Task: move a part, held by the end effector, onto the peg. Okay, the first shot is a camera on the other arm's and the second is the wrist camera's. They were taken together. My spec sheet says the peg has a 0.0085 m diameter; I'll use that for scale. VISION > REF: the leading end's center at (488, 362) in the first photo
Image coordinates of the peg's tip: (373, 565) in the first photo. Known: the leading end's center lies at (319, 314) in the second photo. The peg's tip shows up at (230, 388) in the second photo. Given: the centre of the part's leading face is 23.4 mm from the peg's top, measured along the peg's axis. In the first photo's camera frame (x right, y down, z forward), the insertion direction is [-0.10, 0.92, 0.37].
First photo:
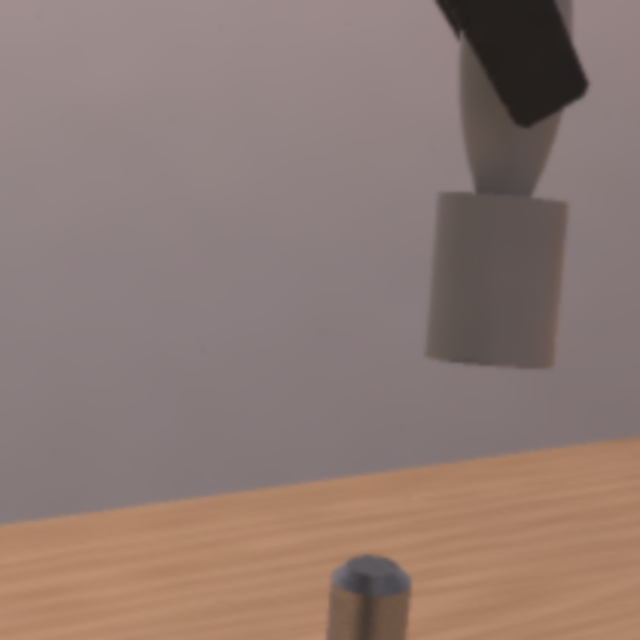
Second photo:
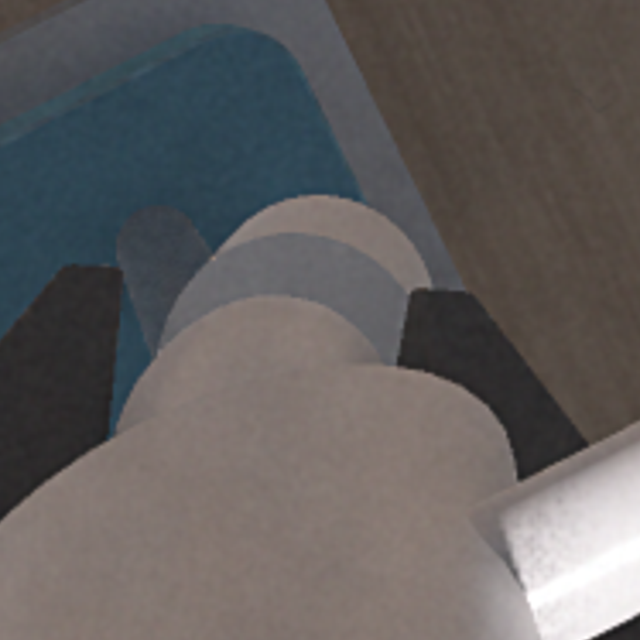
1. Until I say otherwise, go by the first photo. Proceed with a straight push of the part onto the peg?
Not yet. Tilt the part's back end 14° to the near side, pivoting on its leading end. Shift the part 10 mm left. Then guide it straight on.
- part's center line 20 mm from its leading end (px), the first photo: (506, 160)
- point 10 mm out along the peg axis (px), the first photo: (381, 476)
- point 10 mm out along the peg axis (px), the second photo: (250, 427)
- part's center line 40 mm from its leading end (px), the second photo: (231, 532)
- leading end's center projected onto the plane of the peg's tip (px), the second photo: (260, 247)
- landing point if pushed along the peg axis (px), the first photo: (464, 576)
